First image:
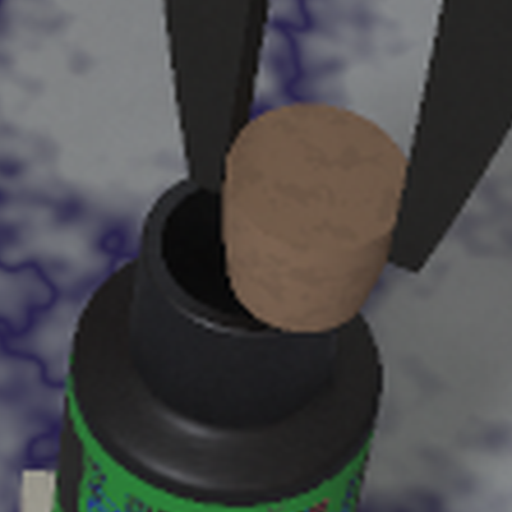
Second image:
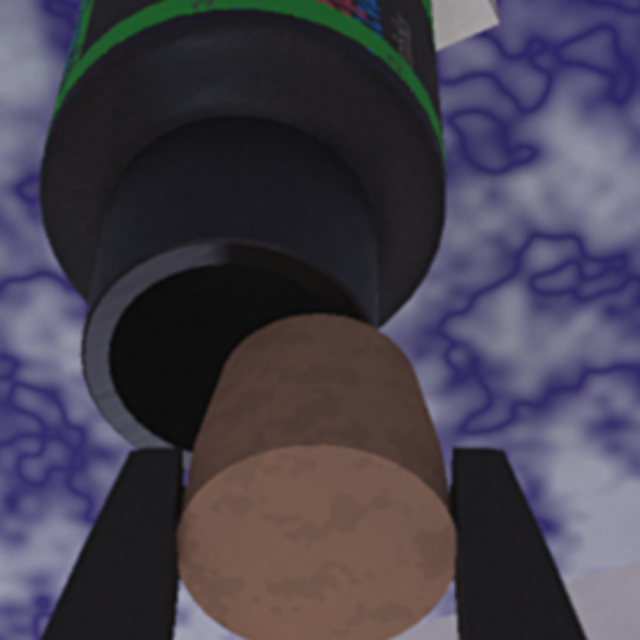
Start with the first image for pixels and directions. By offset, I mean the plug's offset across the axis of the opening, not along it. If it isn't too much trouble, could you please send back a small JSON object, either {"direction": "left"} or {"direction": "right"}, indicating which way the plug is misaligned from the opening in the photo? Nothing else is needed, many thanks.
{"direction": "right"}
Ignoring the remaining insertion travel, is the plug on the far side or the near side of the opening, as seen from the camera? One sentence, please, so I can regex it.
It is on the near side.
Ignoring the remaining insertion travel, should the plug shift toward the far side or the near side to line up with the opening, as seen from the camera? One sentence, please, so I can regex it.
It should shift toward the far side.
